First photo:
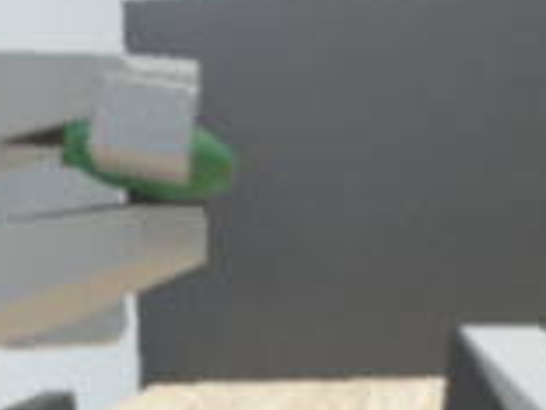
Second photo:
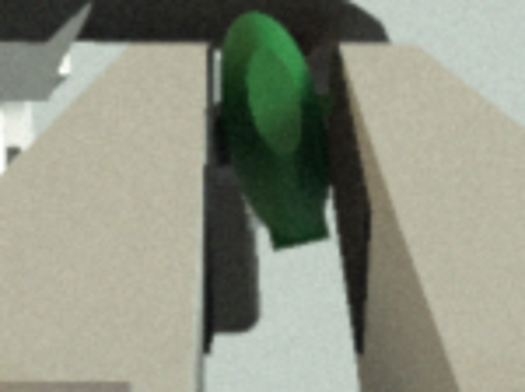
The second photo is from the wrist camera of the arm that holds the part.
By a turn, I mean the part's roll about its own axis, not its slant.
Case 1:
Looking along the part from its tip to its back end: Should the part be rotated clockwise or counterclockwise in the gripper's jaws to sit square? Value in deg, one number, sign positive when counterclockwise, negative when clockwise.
13
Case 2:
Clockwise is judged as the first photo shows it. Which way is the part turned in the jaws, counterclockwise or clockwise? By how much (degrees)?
13 degrees clockwise
